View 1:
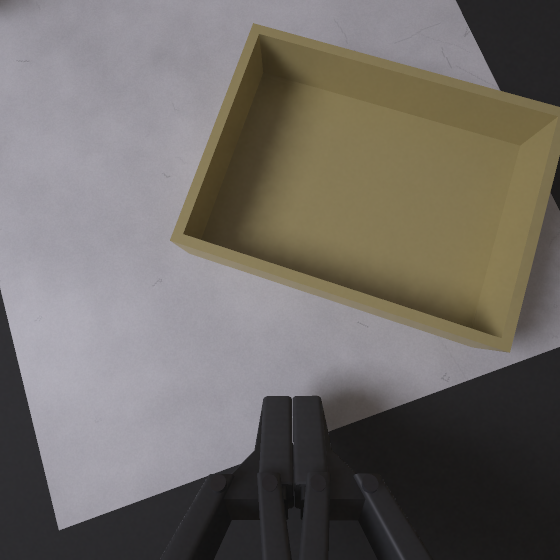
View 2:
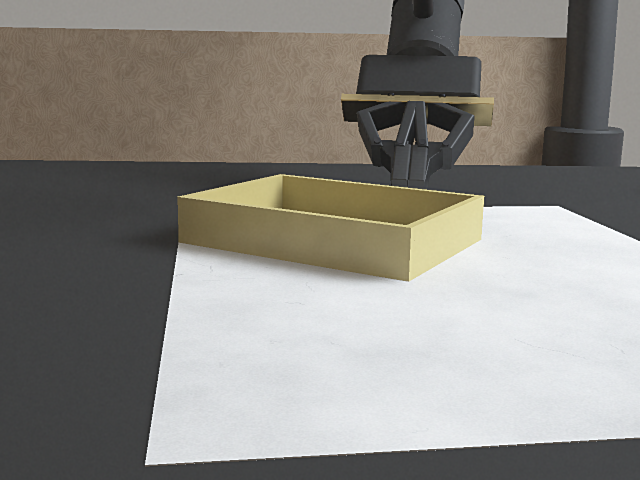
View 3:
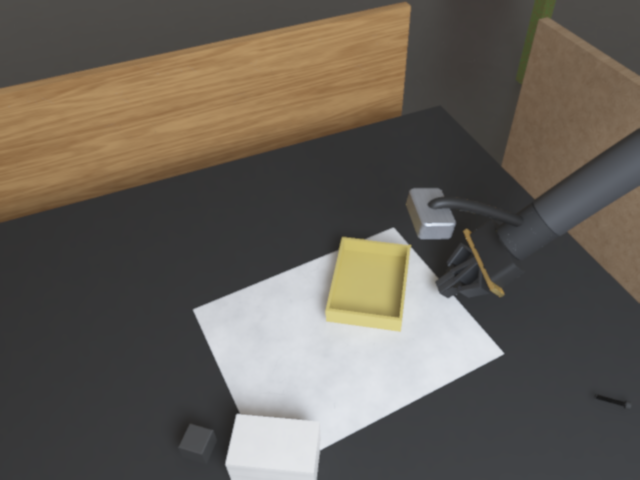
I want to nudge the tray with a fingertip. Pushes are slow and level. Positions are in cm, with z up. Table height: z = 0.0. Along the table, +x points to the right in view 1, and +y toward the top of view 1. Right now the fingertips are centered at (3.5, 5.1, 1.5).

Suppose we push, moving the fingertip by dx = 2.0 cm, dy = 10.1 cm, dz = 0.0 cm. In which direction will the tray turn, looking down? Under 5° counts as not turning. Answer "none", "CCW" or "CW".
CW
